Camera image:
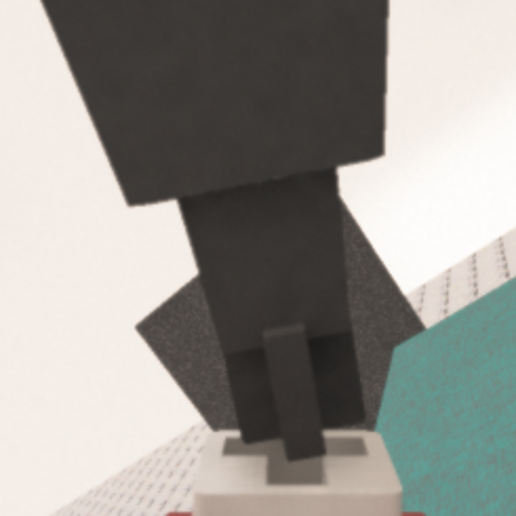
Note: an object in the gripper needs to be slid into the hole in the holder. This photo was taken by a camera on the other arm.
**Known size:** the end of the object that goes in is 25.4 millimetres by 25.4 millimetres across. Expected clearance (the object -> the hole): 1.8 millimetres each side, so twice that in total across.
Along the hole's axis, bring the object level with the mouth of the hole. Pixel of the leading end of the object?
(304, 455)
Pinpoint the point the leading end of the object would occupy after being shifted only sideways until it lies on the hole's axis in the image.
(295, 443)
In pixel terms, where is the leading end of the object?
(305, 439)
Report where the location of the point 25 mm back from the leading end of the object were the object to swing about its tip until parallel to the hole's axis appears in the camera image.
(306, 311)
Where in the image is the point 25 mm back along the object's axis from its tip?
(281, 313)
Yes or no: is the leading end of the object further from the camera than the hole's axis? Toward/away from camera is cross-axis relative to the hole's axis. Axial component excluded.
yes
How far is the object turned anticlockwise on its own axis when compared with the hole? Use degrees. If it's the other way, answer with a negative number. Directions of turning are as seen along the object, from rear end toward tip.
0
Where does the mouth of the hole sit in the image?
(295, 458)
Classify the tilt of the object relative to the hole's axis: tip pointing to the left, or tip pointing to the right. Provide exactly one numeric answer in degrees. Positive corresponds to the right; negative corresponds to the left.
+11
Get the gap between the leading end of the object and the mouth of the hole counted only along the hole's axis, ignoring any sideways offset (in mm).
3.2 mm
